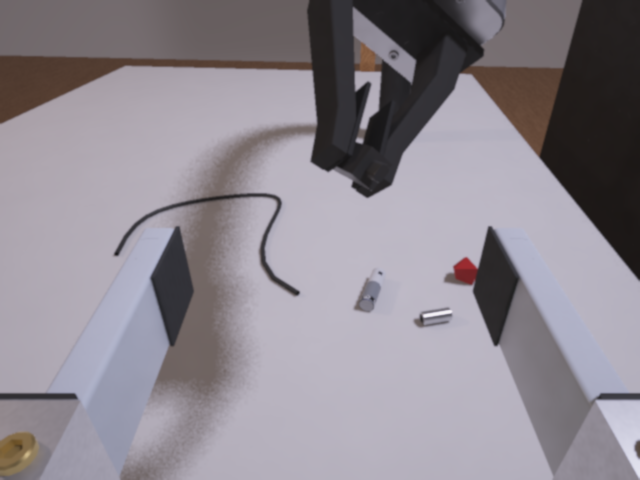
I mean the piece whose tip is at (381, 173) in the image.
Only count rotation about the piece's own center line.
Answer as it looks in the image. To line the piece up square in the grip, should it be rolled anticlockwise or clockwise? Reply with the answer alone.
Anticlockwise

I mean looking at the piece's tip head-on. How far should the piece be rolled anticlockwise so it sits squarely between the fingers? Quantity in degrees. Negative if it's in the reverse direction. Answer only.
5

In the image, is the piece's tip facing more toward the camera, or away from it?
Toward
